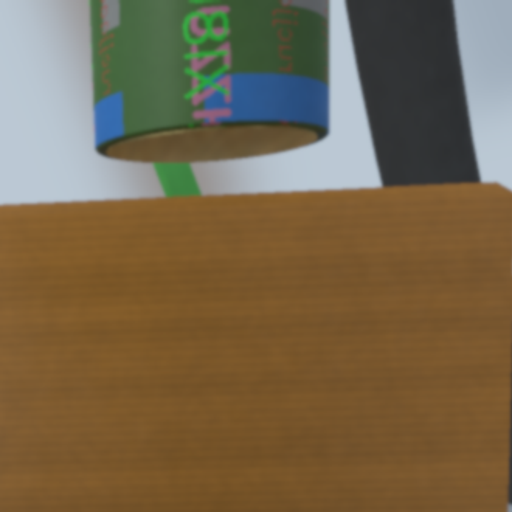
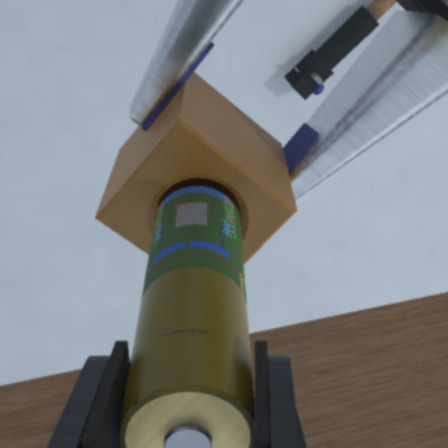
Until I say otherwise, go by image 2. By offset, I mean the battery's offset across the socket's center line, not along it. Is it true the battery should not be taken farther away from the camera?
No
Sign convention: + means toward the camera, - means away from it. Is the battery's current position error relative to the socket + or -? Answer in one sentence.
The error is +.
